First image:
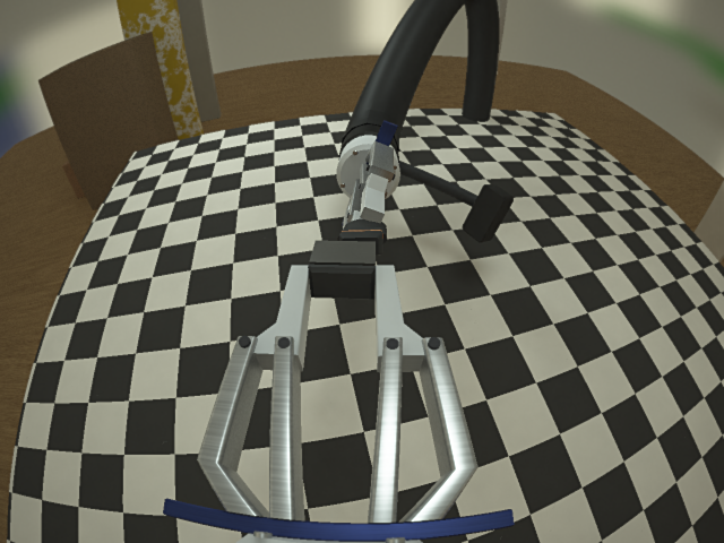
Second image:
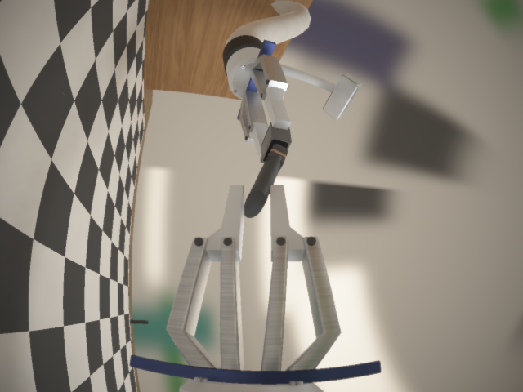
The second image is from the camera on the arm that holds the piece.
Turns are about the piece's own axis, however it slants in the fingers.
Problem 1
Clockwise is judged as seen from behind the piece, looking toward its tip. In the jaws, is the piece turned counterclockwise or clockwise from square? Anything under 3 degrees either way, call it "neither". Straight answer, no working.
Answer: Clockwise
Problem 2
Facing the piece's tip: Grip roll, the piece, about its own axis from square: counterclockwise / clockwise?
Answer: Counterclockwise
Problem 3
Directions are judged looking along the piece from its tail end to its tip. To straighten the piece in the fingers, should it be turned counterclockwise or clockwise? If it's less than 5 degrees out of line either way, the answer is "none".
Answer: Counterclockwise
